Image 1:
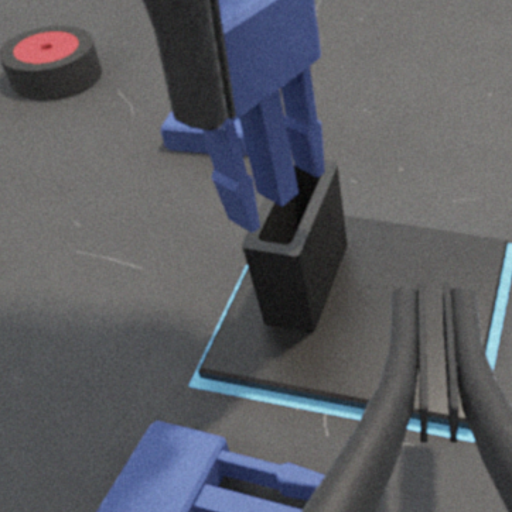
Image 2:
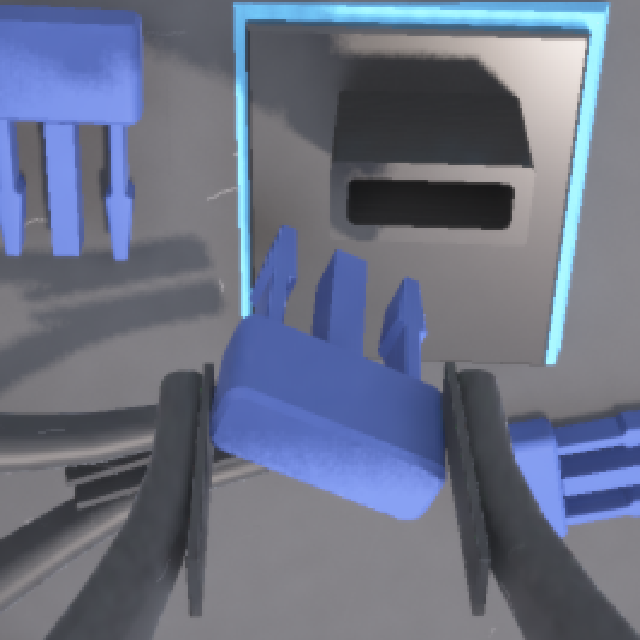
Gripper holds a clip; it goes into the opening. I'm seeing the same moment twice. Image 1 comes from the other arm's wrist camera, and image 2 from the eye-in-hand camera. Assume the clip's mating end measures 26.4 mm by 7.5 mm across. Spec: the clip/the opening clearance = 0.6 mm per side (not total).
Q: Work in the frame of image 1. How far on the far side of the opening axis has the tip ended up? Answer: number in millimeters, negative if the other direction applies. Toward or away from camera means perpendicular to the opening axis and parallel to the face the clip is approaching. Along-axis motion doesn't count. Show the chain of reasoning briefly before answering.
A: Image 1: tip at [277, 194], opening at [291, 202]
Image 2: tip at [341, 272], opening at [429, 204]
Let g be the gap along the axis, d the offset away from image 1's camera, and s the offset to the right in image 1
s ≈ -2.7 mm
In image 1 it looks 2.4 mm out along the axis: 0.72 g + 0.69 d + 0.01 s = 2.4
In image 2 it looks -14.2 mm across the axis (right is positive): 0.93 d + 0.36 s = -14.2
Solving: g = 17.0 mm, d = -14.2 mm
So: -14.2
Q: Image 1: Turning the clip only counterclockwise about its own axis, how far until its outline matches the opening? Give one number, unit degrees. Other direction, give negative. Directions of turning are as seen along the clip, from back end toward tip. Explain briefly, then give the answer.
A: Across its tip, its midline runs from [239, 226] to [313, 164]
Matched to the opening, that would run from [259, 232] to [295, 159]
So it's rolled about 24° clockwise
So: 24
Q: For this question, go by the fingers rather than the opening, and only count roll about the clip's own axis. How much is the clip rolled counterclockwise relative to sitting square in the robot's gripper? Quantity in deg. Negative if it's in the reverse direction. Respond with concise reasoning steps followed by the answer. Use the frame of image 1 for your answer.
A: Across its tip, its midline runs from [239, 226] to [313, 164]
Square in the fingers, that would run from [259, 232] to [294, 159]
So it's rolled about 24° clockwise
So: -24
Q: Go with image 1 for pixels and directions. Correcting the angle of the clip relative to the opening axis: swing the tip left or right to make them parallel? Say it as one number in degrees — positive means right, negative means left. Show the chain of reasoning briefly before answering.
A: Tip at [277, 194]
30 mm back along its center line: [253, 81]
If it were straight, that would be at [253, 81]
The difference has a component of 0.2 px right
At about 5.3 px/mm, that's 0.2 / 5.3 = 0.0 mm
Its back end leans asin(0.0 / 30) = 0° that way
So: 0
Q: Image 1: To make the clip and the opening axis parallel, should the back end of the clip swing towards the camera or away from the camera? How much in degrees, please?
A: 0°
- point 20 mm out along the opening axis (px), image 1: [279, 141]
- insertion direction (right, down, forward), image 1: [0.01, 0.63, 0.77]
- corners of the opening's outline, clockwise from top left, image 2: [347, 177], [516, 183], [510, 230], [346, 224]
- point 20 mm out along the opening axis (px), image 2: [432, 262]
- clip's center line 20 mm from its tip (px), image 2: [336, 340]
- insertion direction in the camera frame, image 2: [0.07, -0.56, 0.83]
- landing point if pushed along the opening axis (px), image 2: [345, 222]
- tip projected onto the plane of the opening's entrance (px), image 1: [288, 245]
